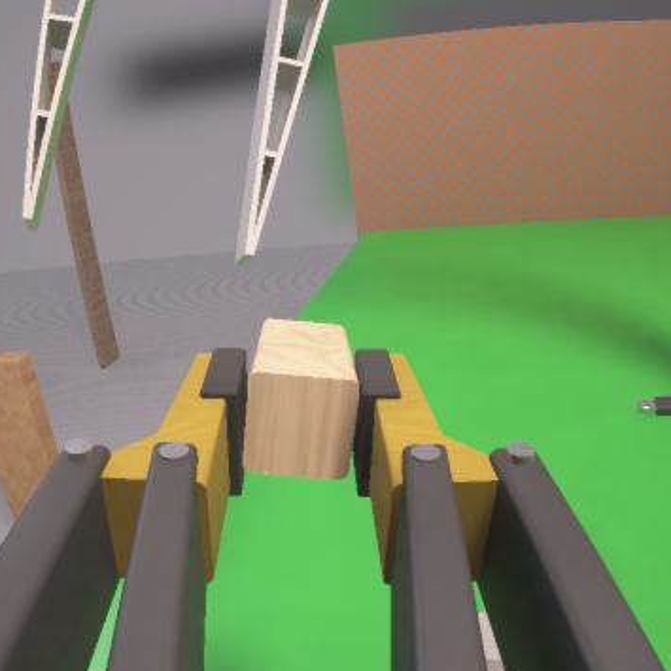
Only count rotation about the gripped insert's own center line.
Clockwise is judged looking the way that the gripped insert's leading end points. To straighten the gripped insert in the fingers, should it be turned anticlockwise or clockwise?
anticlockwise
